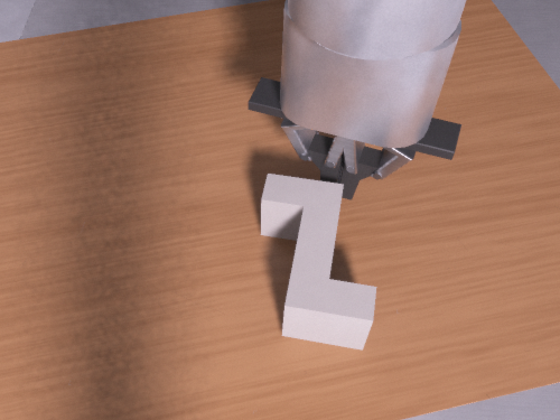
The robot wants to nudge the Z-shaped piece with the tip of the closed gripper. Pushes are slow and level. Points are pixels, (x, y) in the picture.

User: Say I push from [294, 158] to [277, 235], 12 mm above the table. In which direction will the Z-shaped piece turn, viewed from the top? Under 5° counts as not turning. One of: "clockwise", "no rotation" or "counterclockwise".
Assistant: counterclockwise

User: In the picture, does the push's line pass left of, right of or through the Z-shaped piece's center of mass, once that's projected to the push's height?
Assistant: Left of it

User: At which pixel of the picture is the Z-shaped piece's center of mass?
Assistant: [313, 258]
